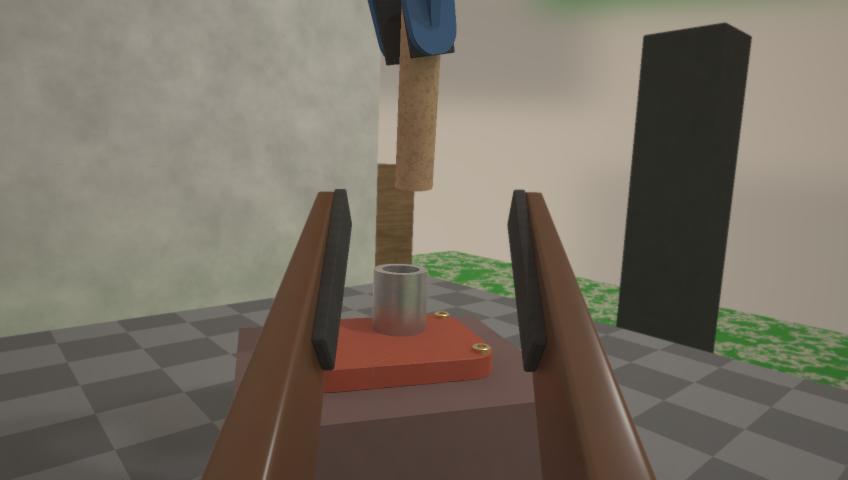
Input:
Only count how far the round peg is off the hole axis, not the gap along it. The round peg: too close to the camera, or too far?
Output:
Too close
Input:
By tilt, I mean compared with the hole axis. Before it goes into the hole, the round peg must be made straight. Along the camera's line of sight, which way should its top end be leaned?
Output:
Away from the camera
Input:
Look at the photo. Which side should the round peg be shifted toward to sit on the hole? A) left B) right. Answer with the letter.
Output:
A
